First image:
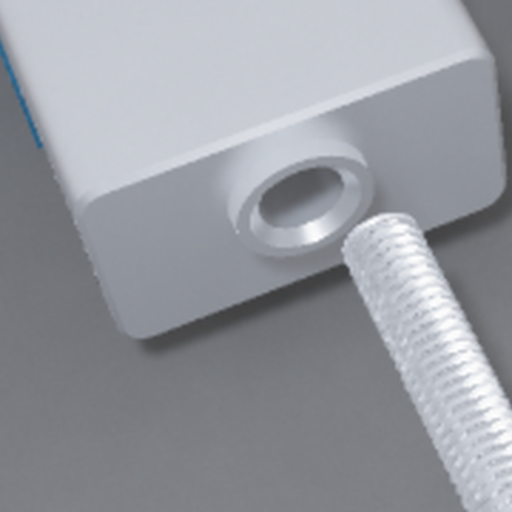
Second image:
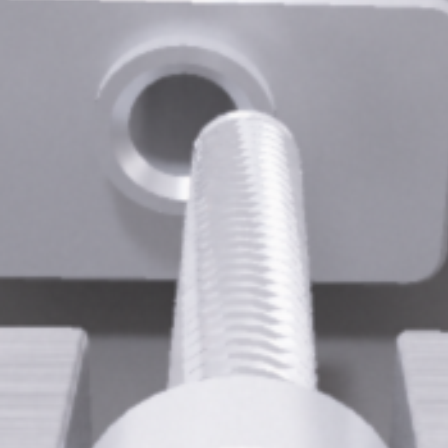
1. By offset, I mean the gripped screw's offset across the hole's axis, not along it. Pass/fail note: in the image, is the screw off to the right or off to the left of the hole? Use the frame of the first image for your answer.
Off to the right

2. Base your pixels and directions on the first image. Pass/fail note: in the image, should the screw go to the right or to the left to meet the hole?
To the left

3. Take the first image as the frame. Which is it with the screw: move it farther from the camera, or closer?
Move it farther from the camera, 1 mm.

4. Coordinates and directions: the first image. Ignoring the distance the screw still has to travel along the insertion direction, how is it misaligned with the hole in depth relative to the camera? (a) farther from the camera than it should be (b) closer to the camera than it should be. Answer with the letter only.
b
